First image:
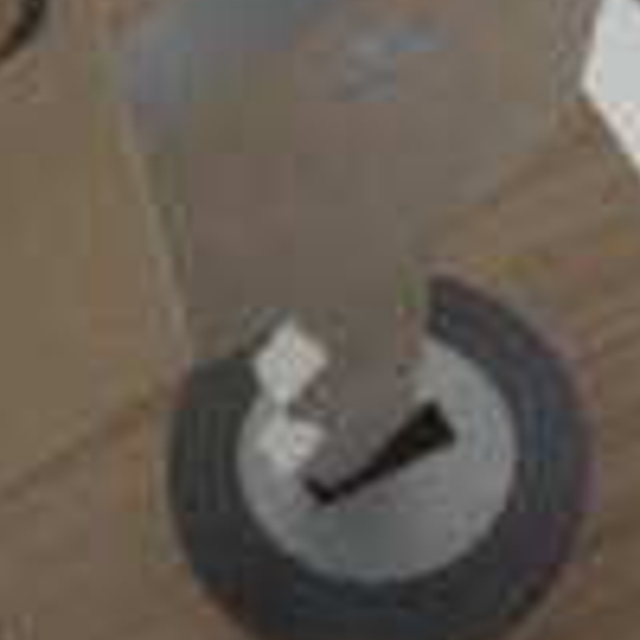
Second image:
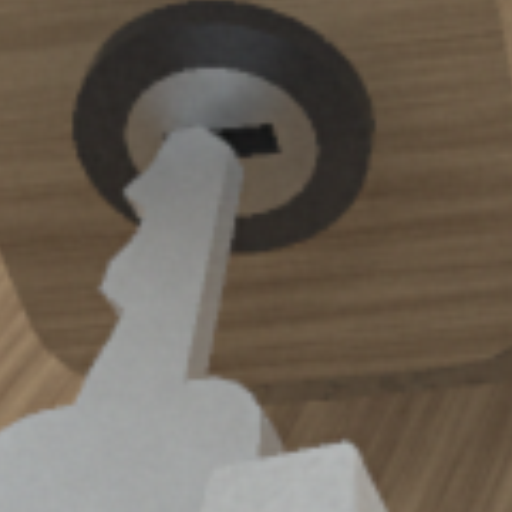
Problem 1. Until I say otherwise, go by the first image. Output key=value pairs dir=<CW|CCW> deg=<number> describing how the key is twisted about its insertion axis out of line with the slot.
dir=CCW deg=8

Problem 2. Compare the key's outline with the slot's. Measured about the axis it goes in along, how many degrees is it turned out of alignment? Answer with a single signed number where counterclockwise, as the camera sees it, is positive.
+8 degrees

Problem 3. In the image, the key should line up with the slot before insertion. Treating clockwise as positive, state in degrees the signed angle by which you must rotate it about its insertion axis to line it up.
+8°

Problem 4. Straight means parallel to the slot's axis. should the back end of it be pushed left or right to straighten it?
left

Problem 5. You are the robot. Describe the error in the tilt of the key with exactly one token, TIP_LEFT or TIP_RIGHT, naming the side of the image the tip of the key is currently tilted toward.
TIP_LEFT

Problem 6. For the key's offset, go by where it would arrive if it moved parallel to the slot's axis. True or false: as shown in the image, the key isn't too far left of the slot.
False

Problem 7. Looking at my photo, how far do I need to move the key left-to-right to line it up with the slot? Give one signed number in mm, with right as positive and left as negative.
+2.1 mm

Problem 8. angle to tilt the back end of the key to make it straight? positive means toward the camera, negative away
-4°
